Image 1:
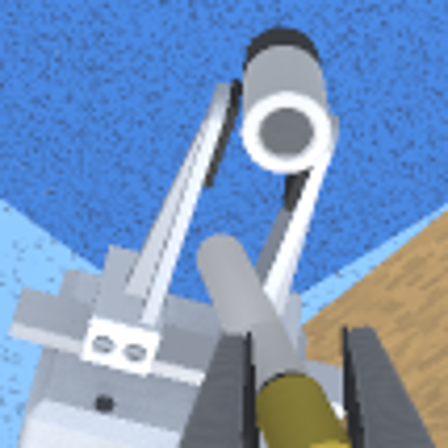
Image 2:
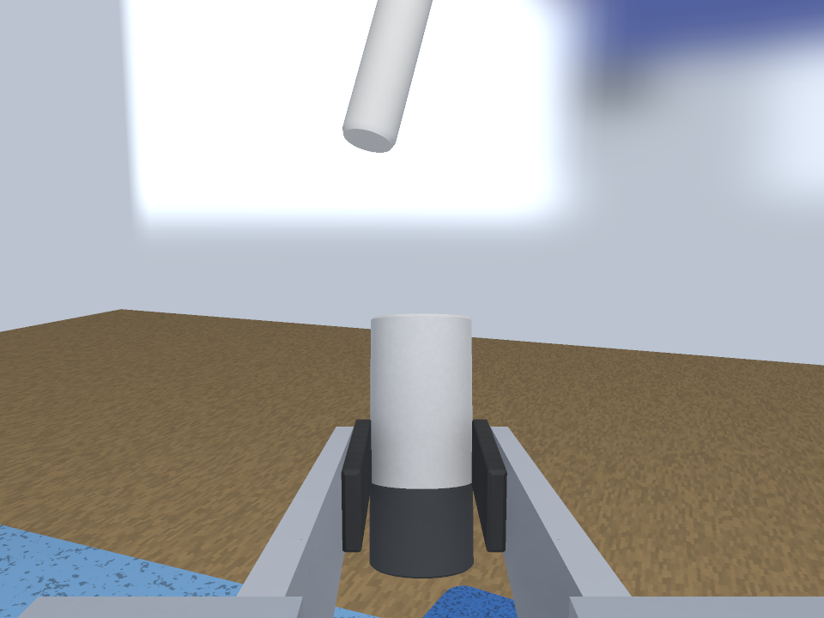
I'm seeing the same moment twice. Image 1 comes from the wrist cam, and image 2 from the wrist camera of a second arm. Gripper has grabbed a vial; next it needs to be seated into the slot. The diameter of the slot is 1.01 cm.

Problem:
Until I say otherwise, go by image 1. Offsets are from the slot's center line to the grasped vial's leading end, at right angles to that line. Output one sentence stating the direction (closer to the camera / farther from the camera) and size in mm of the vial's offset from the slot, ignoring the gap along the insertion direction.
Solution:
The vial is 11.3 mm farther from the camera.
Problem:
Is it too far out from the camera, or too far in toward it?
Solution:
Too far out from the camera, 11.3 mm.
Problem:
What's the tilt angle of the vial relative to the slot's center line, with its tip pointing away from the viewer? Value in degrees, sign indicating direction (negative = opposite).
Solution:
1
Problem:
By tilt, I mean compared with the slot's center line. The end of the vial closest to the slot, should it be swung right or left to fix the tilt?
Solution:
It should be swung right.
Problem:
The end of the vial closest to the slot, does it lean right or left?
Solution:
It leans left.
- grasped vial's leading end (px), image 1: (218, 253)
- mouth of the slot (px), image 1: (286, 133)
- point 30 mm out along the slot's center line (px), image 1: (291, 207)
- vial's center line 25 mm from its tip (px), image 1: (255, 331)
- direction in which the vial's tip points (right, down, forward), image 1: [-0.25, -0.39, 0.89]
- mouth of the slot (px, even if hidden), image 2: (421, 317)
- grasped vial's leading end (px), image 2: (367, 141)
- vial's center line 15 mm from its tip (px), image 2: (391, 53)
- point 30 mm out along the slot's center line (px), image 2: (420, 145)
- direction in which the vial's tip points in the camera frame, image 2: [-0.23, 0.96, -0.18]
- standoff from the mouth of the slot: 25.7 mm
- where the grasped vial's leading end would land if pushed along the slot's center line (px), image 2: (366, 309)
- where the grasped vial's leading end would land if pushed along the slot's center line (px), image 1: (223, 186)
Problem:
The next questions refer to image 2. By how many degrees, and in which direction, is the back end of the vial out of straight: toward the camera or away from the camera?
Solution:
5°, away from the camera
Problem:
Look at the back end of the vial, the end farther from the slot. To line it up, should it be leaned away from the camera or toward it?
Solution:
Toward it
